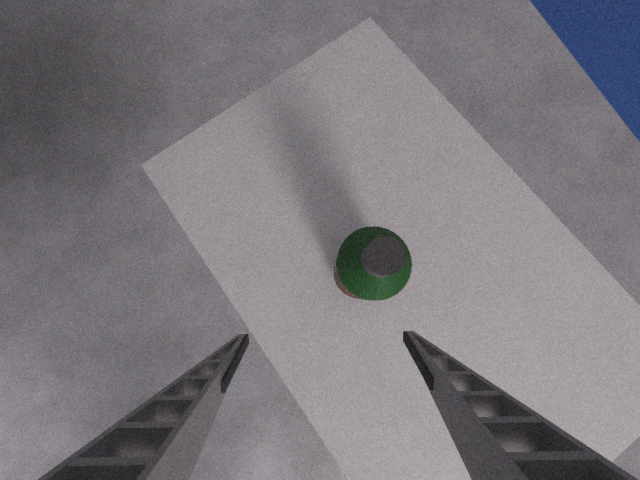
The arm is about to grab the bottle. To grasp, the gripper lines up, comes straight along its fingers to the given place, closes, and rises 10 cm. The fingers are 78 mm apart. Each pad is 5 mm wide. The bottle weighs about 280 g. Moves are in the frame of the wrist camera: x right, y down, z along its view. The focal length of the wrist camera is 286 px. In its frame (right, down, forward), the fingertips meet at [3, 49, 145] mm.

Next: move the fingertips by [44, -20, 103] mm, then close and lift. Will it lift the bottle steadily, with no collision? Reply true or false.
true

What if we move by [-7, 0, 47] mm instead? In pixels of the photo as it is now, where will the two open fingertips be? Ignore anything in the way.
[256, 314] and [372, 312]

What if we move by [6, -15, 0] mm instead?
[260, 308] and [414, 305]

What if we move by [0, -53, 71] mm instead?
[272, 236] and [375, 233]

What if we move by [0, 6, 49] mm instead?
[266, 323] and [381, 321]

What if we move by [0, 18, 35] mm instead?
[262, 348] and [386, 346]

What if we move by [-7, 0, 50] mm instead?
[256, 313] and [371, 311]

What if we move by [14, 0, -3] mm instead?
[275, 340] and [432, 337]

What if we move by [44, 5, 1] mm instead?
[334, 348] and [488, 345]
